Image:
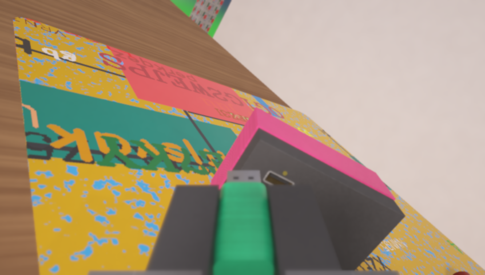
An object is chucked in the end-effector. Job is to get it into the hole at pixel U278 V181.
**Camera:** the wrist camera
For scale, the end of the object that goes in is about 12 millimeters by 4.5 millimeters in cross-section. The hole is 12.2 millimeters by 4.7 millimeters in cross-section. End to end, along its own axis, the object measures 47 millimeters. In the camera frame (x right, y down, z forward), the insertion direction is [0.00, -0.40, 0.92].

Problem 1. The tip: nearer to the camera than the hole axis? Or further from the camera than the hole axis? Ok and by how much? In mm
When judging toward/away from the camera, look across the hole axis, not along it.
Nearer, 16.4 mm

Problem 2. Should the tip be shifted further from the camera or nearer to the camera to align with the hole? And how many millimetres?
Further, 16.4 mm

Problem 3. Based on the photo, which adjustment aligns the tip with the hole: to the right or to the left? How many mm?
Right, 13.9 mm

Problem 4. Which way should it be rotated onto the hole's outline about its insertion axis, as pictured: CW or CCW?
CW

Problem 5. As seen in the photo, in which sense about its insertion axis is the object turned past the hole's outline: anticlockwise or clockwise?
anticlockwise

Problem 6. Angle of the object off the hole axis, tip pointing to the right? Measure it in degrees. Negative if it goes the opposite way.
0.0

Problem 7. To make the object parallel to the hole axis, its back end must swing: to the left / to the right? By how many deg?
0.0°
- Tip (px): (243, 175)
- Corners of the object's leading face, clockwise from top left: (227, 170), (259, 170), (259, 180), (227, 180)
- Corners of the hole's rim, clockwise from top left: (269, 171), (293, 183), (287, 191), (264, 179)
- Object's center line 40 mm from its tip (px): (243, 252)
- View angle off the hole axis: 31.5°
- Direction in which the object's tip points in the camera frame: [0.00, -0.40, 0.92]

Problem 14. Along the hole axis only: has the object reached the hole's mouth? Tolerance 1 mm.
No
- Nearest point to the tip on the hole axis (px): (283, 208)
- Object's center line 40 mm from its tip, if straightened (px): (243, 252)
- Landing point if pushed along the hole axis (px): (243, 152)
